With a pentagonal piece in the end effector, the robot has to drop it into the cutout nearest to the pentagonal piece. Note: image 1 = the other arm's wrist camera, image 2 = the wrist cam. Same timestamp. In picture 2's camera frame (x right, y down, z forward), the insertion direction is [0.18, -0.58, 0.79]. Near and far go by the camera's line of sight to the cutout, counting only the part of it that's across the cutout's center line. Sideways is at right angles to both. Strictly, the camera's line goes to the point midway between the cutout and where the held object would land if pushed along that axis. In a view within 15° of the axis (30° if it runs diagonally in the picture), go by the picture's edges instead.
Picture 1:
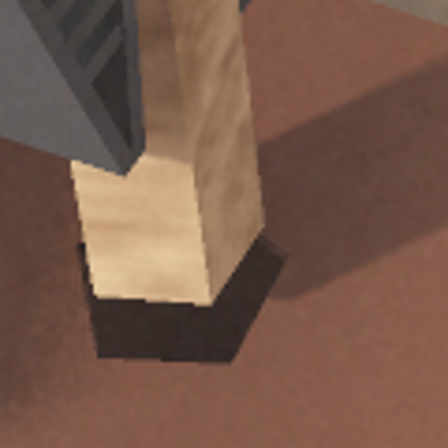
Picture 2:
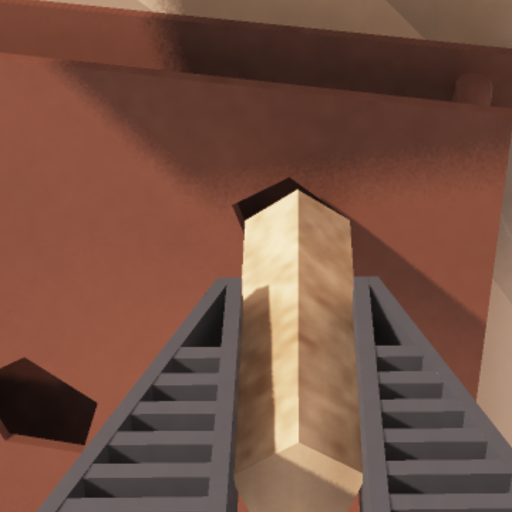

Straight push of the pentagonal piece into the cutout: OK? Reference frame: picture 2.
Not yet. Swing the pentagonal piece's back end 11.5 degrees left and 4.2 degrees away from the camera, pivoting on its tip. Move the pentagonal piece 1 mm left and 2 mm away from the camera. Then guide it straight in.
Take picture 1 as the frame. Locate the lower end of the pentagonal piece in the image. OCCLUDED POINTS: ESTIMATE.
(166, 240)
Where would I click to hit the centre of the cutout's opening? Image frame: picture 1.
(177, 280)
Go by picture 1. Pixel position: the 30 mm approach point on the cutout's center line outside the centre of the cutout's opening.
(94, 55)
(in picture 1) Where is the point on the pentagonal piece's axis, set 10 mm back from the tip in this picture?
(152, 146)
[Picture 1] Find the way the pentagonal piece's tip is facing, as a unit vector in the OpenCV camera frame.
[-0.06, 0.61, 0.79]
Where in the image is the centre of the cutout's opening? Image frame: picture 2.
(290, 227)
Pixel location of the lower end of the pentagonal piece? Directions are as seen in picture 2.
(297, 234)
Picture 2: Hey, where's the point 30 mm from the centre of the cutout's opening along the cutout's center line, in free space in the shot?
(232, 389)
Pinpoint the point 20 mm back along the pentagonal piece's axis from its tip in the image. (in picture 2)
(298, 338)
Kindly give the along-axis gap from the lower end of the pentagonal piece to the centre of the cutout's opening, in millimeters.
3
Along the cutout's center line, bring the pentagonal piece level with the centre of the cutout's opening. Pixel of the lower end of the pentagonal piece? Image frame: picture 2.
(301, 222)
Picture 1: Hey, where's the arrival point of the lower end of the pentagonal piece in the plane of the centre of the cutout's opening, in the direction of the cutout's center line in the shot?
(173, 257)
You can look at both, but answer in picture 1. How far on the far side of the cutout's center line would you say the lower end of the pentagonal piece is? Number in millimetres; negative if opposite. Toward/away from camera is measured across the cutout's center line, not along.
2
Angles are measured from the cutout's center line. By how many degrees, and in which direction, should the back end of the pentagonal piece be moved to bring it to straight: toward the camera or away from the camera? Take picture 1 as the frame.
9.6°, toward the camera
